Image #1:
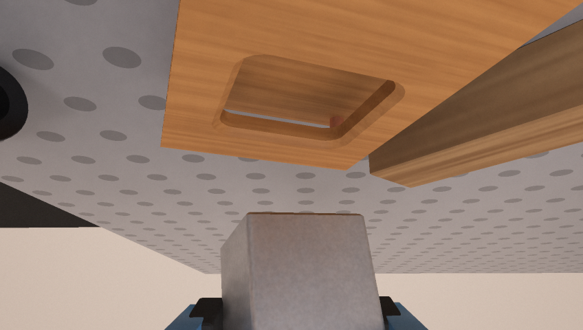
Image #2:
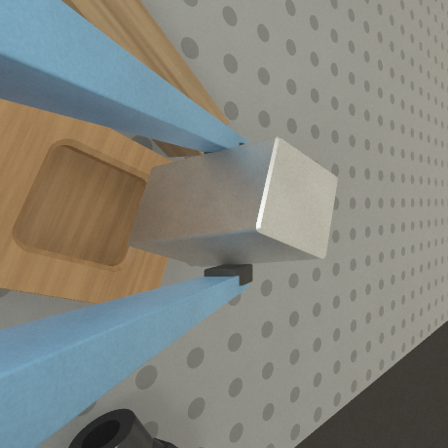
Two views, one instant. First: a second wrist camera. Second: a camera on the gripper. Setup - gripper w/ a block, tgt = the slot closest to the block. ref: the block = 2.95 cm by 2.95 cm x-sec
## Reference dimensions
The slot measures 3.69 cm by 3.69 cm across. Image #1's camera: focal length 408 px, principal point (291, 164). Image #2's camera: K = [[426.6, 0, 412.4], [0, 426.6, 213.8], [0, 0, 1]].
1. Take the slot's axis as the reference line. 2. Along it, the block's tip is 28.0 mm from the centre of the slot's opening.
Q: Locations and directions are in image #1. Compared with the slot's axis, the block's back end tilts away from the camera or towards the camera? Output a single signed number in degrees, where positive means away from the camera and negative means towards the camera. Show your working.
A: If it were straight, the block would be seen about 78° from end-on
It's seen about 74° from end-on
Its back end leans 78 - 74 = 4° towards the camera, so its tip points away from the camera
Final answer: -4
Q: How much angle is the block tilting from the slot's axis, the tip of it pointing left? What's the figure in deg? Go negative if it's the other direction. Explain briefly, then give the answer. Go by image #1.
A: Tip at (287, 231)
20 mm back along its center line: (296, 312)
If it were straight, that would be at (287, 313)
The difference has a component of 9.1 px right
At about 4.2 px/mm, that's 9.1 / 4.2 = 2.2 mm
Its back end leans asin(2.2 / 20) = 6° that way, so its tip points left
Final answer: 6
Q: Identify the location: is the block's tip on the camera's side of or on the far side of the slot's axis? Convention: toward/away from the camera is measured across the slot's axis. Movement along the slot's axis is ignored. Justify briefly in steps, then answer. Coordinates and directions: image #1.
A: Image #1: tip at (287, 231), slot at (301, 112)
Image #2: tip at (178, 218), slot at (94, 208)
Let g be the gap along the axis, d the offset away from image #1's camera, and s the offset to the right in image #1
s ≈ -3.6 mm
In image #1 it looks 30.3 mm out along the axis: 0.88 g + 0.47 d + 0.01 s = 30.3
In image #2 it looks 24.5 mm out along the axis: 0.51 g + 0.86 d + 0.01 s = 24.5
Solving: g = 28.2 mm, d = 11.8 mm
Final answer: far side
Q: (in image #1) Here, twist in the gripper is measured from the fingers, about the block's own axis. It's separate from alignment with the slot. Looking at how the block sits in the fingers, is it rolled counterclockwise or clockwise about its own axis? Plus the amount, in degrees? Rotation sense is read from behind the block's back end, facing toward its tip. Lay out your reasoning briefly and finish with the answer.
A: Across its tip, its midline runs from (233, 231) to (336, 231)
Square in the fingers, that would run from (233, 236) to (341, 225)
So it's rolled about 21° clockwise
Final answer: 21° clockwise
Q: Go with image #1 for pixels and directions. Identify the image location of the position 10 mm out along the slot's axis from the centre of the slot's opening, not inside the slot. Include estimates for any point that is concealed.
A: (301, 148)
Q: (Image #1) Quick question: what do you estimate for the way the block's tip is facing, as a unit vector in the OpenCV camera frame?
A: [-0.11, -0.90, 0.42]
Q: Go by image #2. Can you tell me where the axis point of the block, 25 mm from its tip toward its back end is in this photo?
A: (224, 211)
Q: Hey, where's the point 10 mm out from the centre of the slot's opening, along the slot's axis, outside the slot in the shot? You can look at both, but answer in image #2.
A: (112, 208)
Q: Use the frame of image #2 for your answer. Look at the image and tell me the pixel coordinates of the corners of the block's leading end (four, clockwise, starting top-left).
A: (152, 168), (218, 198), (201, 265), (127, 244)
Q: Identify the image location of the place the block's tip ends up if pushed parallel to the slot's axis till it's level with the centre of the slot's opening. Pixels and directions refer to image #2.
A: (127, 217)
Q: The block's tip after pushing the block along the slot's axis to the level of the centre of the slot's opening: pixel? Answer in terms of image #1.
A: (287, 132)
